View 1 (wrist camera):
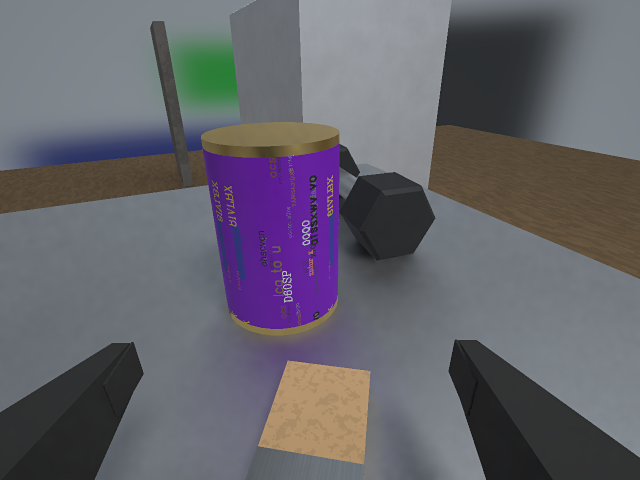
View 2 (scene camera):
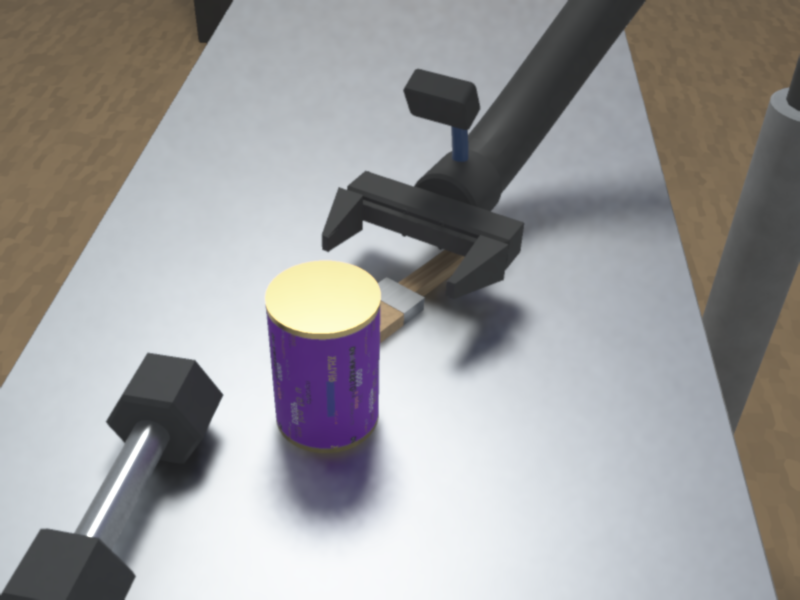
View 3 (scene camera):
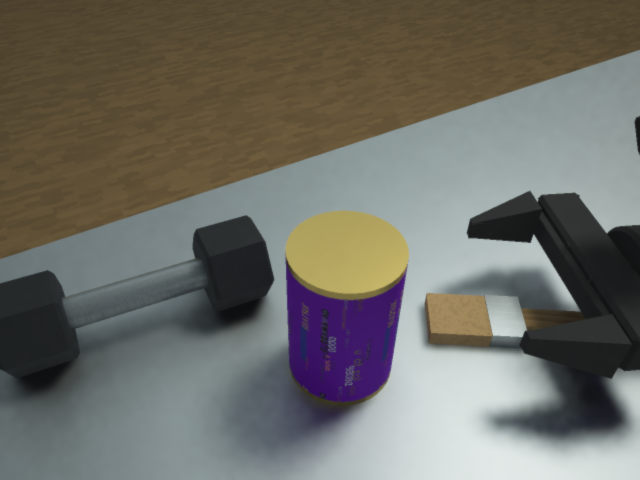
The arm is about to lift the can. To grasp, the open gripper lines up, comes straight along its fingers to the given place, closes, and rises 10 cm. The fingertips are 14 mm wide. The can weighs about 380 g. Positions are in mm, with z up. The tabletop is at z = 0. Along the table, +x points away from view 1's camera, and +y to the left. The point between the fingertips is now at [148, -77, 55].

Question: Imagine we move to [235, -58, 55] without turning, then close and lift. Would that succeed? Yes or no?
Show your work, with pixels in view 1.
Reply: Open fingertips: [176, 240] and [364, 238]
Their height above the table: 55 mm
Way in: clear.
The fingers overlap it by 15 mm from their tips.
They meet a corner or a slope.
That's too steep for friction to hold.
Answer: No

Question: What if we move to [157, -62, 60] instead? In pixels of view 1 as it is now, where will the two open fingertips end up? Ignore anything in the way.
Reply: [107, 328] and [403, 325]

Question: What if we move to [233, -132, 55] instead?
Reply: [309, 241] and [500, 239]

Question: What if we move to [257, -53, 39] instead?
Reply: [186, 248] and [351, 247]
